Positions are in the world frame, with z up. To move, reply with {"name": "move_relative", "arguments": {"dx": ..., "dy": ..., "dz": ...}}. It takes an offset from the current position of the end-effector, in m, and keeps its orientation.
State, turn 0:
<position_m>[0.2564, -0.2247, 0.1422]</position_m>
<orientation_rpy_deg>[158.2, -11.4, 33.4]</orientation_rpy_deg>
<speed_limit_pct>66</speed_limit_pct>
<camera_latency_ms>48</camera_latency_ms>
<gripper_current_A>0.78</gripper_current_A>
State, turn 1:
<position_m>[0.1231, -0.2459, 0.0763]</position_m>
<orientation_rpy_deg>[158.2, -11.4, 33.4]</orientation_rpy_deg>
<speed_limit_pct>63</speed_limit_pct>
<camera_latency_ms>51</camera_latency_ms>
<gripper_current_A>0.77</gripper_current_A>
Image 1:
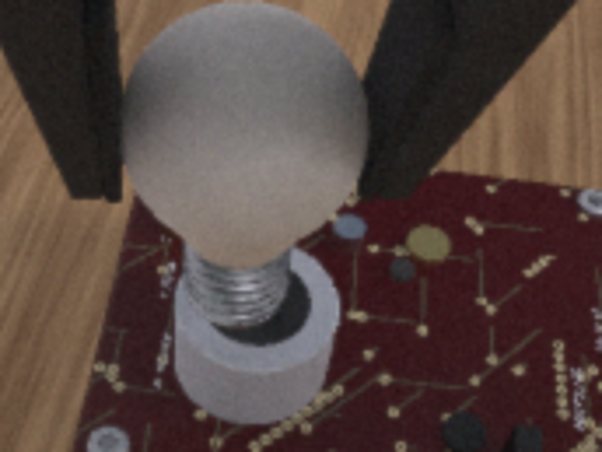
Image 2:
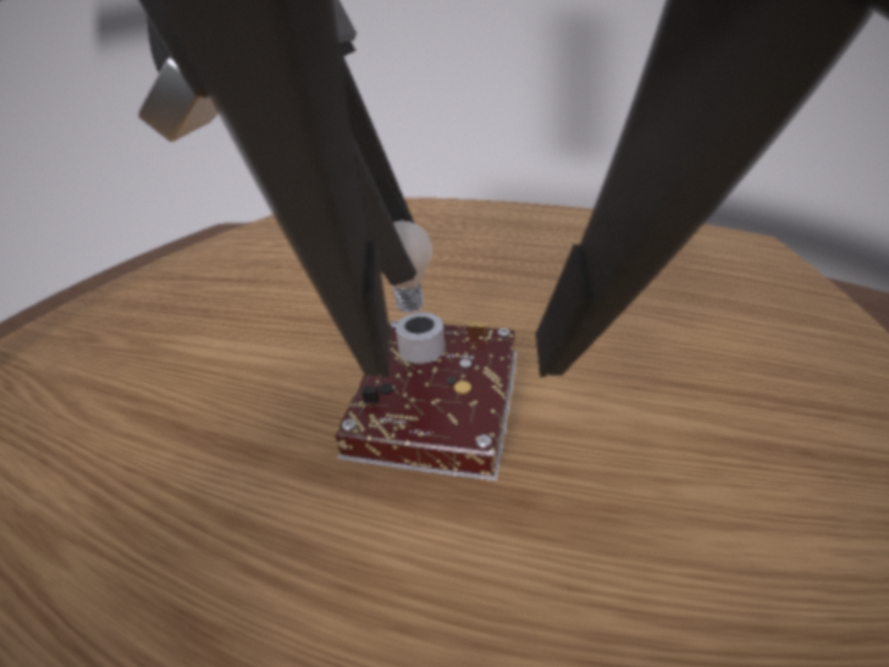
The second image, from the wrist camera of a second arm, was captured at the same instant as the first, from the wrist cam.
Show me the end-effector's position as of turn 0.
[0.2564, -0.2247, 0.1422]
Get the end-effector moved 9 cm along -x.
{"name": "move_relative", "arguments": {"dx": -0.0900, "dy": 0.0000, "dz": 0.0000}}
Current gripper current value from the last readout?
0.77 A
